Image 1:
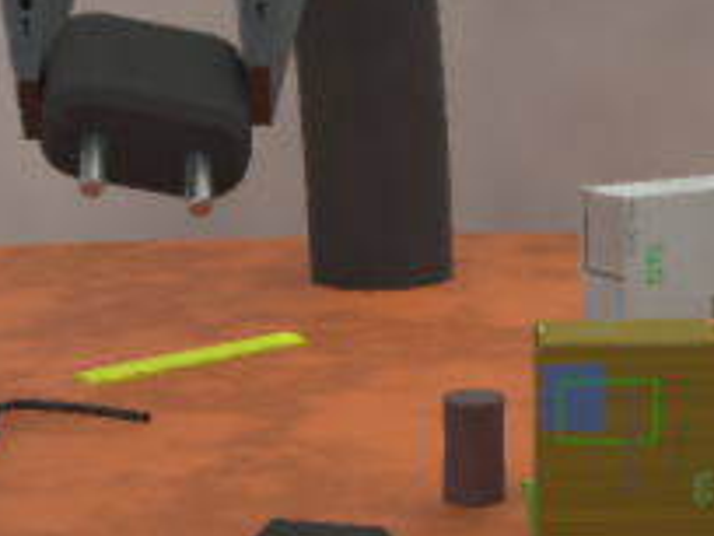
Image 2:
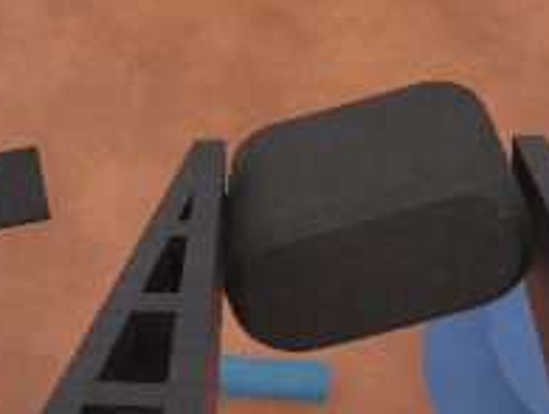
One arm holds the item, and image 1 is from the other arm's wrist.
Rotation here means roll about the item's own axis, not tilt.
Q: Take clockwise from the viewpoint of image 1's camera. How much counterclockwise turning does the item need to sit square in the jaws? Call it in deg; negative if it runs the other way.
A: +16.7
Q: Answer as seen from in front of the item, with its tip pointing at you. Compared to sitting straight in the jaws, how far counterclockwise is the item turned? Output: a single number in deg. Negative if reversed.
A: -16.7
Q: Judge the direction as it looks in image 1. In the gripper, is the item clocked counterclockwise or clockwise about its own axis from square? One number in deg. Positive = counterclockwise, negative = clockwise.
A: -16.7
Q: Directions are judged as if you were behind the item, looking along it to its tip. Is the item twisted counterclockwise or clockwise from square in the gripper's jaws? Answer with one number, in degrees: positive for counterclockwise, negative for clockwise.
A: +16.7
